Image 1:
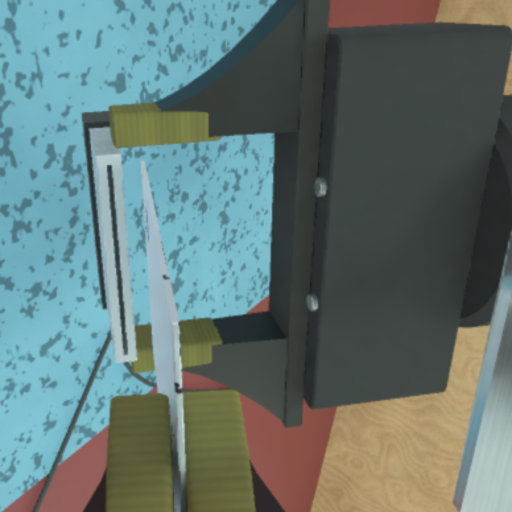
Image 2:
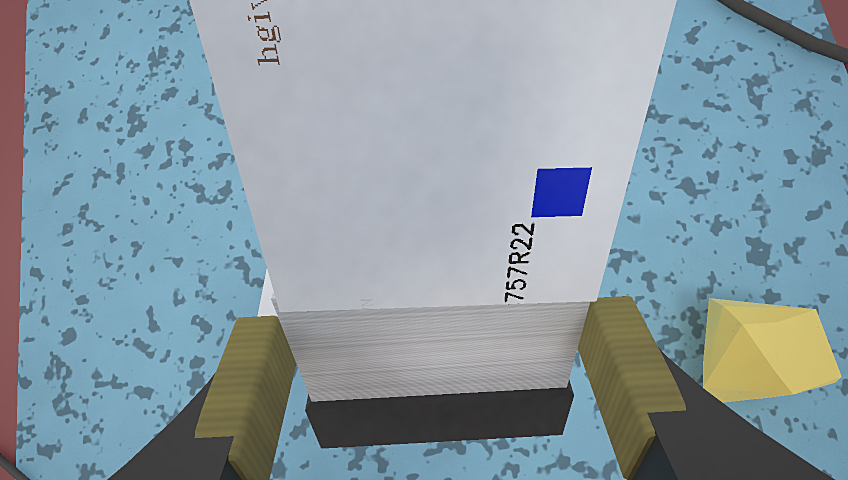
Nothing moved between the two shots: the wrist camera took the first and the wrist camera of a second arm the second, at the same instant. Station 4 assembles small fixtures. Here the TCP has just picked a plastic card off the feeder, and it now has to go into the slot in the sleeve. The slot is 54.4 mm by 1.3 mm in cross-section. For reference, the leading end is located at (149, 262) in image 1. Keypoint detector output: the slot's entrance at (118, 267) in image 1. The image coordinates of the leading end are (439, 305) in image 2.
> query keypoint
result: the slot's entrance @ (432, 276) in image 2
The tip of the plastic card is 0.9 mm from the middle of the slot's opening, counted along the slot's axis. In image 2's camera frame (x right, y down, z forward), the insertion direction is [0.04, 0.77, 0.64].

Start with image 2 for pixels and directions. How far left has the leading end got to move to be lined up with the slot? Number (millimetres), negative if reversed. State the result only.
+0.9
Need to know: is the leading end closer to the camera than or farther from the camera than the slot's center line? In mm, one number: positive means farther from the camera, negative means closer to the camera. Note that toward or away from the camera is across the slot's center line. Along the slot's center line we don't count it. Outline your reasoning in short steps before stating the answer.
Image 2: leading end at (439, 305), slot at (432, 276)
Image 1: leading end at (149, 262), slot at (118, 267)
Let g be the gap along the axis, d the offset away from image 2's camera, and s the offset to the right in image 2
s ≈ 0.9 mm
In image 2 it looks -5.1 mm out along the axis: 0.71 g + 0.7 d - 0.01 s = -5.1
In image 1 it looks 8.1 mm across the axis (right is positive): -0.99 d + 0.13 s = 8.1
Solving: g = 0.8 mm, d = -8.1 mm
So: -8.1
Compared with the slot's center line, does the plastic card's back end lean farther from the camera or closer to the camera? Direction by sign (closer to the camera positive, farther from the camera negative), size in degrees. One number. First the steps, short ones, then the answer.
If it were straight, the plastic card would be seen about 42° from end-on
It's seen about 46° from end-on
Its back end leans 46 - 42 = 4° farther from the camera, so its leading end points closer to the camera
So: -4
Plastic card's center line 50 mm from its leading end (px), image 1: (163, 362)
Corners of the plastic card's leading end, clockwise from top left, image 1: (140, 166), (144, 165), (156, 347), (152, 347)
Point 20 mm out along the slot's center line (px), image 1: (125, 301)
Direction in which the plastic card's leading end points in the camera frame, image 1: [-0.09, -0.40, 0.91]
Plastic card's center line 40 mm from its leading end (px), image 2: (437, 63)
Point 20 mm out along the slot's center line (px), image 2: (427, 186)
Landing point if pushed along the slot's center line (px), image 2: (439, 309)
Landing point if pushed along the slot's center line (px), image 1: (148, 261)
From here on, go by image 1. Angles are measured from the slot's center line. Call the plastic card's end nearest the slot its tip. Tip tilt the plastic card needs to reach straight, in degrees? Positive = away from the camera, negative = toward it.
-2°
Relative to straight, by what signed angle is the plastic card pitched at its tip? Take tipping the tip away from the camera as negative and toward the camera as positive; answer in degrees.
-2°
